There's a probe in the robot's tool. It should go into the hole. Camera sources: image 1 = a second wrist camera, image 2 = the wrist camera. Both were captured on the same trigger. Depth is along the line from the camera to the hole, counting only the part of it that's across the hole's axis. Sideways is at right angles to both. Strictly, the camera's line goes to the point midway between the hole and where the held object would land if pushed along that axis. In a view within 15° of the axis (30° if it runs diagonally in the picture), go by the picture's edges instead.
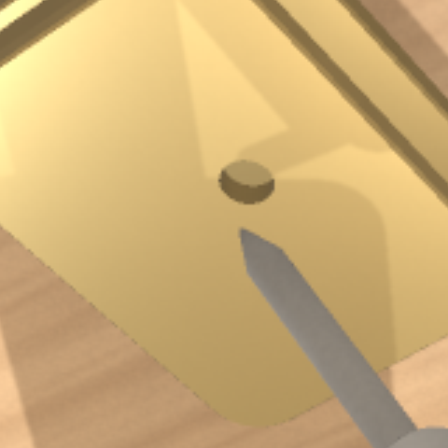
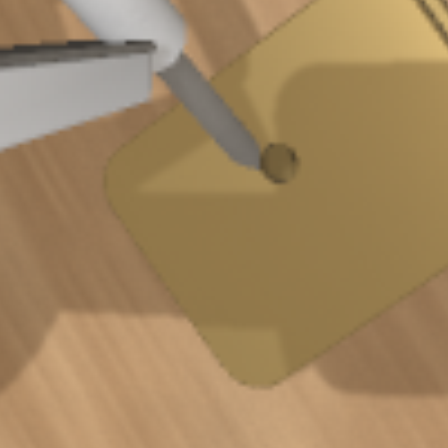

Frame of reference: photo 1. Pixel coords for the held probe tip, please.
[241, 230]
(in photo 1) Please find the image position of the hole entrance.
[246, 182]
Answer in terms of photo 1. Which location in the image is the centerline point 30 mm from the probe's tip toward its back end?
[373, 408]
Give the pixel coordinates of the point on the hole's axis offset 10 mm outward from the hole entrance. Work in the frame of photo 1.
[234, 244]
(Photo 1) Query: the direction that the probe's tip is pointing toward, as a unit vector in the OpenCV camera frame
[-0.49, -0.54, 0.68]
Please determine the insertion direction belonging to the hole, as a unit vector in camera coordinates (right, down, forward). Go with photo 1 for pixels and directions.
[0.00, -0.65, 0.76]
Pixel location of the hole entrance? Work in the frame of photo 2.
[278, 163]
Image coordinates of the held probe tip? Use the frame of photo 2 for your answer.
[258, 167]
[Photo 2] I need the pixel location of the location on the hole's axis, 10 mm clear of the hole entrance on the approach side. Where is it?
[256, 173]
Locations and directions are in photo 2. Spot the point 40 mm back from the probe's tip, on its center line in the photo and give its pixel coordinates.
[145, 33]
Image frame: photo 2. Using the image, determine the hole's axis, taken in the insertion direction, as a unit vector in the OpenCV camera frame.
[0.18, -0.05, 0.98]
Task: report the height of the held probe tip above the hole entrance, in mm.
8.0 mm
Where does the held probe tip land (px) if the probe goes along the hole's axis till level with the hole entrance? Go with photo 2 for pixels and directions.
[276, 159]
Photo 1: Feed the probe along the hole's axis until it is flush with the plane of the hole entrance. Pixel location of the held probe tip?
[251, 180]
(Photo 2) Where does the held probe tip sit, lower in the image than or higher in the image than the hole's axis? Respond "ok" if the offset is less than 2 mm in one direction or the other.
ok
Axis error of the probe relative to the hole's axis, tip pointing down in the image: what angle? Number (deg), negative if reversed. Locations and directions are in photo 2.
+28
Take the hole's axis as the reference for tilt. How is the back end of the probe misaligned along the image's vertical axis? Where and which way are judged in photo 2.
Tilted up
